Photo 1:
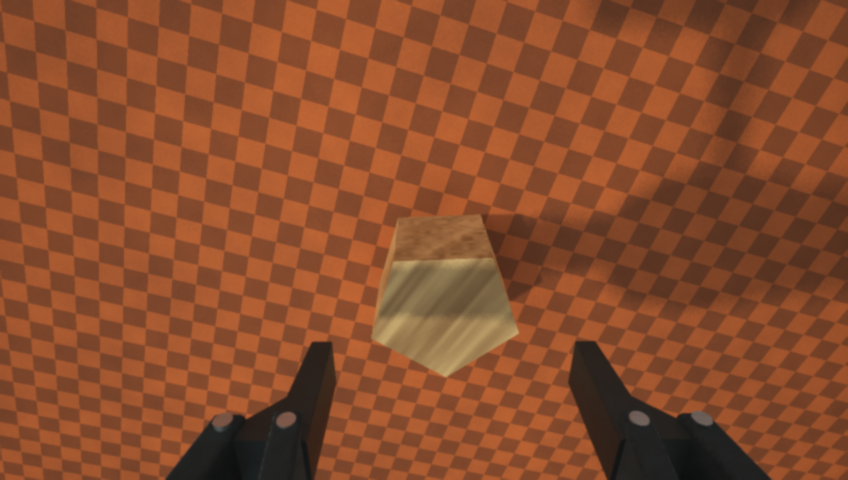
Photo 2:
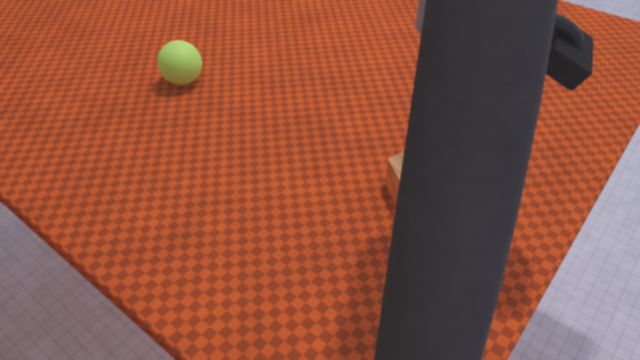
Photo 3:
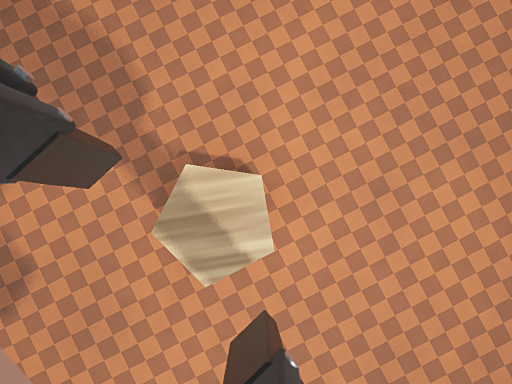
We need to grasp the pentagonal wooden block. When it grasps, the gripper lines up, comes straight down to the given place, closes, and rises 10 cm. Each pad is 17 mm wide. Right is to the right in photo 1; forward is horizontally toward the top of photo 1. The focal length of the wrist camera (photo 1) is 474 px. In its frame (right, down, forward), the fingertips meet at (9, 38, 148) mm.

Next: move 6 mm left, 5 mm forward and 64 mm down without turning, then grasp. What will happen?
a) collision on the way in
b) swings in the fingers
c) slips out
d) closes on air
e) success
e

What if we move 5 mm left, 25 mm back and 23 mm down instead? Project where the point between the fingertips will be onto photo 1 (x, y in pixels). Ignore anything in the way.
(433, 374)

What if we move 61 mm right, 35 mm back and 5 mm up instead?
(631, 452)

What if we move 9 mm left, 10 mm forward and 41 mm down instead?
(424, 270)

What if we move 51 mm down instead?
(445, 278)

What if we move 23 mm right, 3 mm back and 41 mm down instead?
(503, 299)

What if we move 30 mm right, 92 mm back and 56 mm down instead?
(499, 430)

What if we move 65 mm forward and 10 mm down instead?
(457, 148)
